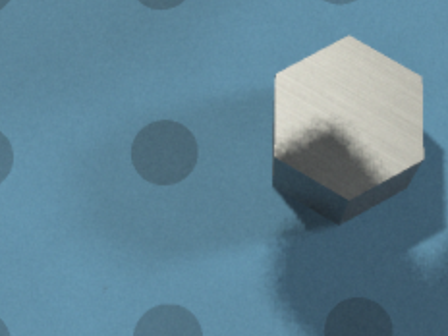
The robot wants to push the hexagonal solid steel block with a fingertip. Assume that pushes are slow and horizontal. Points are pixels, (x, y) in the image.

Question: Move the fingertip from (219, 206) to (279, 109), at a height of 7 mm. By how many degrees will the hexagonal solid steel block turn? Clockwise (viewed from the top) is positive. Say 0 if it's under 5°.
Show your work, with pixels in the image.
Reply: In the image, it goes mostly up.
The center of mass is at (343, 133). Projected to the push's height, it's at (341, 143).
The push's line passes left of the center of mass.
Pushing up, left of the center of mass, turns it clockwise.
Answer: 21
